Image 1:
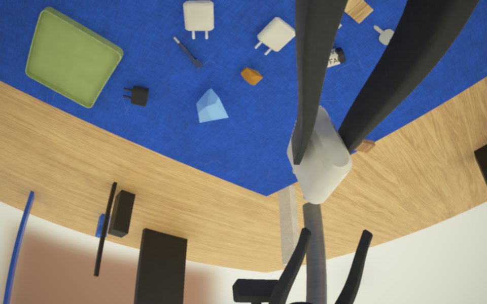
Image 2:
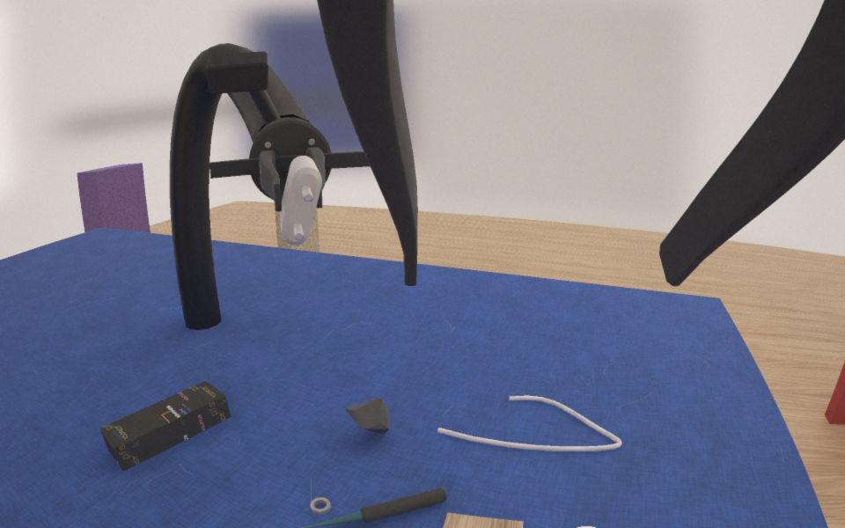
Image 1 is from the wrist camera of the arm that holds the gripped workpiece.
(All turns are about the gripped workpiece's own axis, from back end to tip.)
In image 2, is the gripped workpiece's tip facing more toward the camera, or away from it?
Toward

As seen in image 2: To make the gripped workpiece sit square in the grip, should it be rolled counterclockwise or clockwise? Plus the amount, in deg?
Counterclockwise, 16°

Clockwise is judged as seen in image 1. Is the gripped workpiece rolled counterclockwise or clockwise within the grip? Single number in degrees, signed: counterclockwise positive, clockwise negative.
+16

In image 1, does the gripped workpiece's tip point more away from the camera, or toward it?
Away
